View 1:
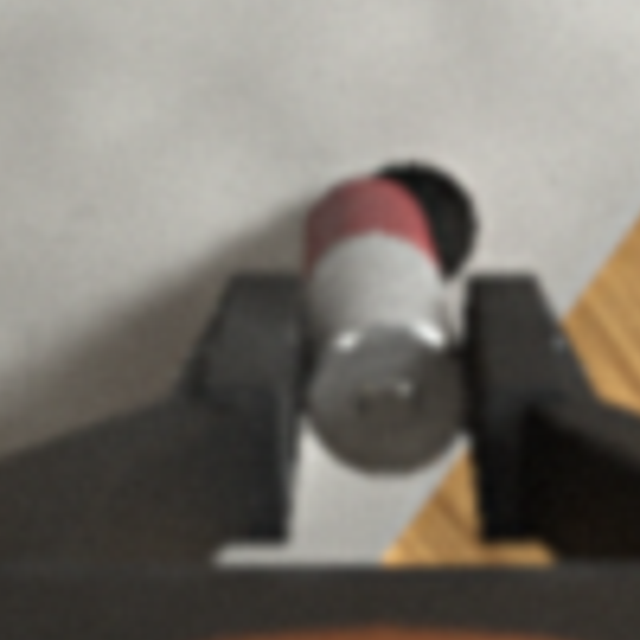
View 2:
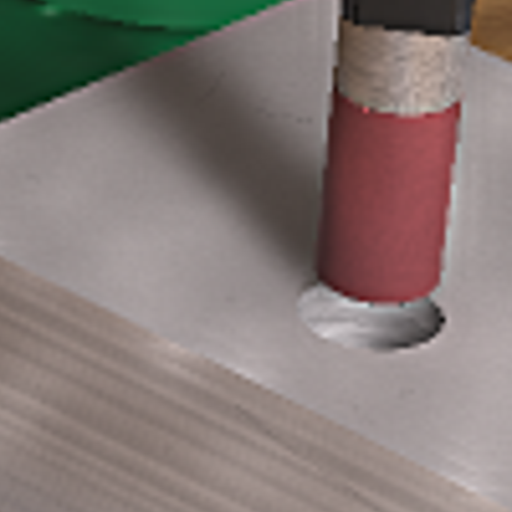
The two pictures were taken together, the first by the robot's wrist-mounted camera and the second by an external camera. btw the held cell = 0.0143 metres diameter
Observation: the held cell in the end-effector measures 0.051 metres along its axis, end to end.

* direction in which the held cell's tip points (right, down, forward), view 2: [-0.08, 0.76, 0.64]
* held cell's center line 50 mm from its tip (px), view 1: (388, 403)
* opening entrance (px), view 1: (409, 229)
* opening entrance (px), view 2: (370, 313)
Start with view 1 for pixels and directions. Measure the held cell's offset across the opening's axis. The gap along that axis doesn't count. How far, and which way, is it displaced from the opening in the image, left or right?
5.4 mm left
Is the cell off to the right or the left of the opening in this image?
The left
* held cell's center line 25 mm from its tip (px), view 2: (399, 72)
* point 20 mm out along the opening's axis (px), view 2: (388, 150)
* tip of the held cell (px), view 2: (376, 274)
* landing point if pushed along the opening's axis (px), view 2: (375, 291)
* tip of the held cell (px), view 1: (364, 234)
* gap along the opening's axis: 2.1 mm
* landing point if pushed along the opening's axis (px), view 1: (364, 229)
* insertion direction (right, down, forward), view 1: [-0.01, -0.30, 0.95]
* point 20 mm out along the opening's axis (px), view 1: (415, 283)
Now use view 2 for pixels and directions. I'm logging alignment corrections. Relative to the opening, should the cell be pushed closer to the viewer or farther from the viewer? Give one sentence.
It should be pushed closer to the viewer.
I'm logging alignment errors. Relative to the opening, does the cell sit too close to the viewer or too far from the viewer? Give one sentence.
It sits too far from the viewer.
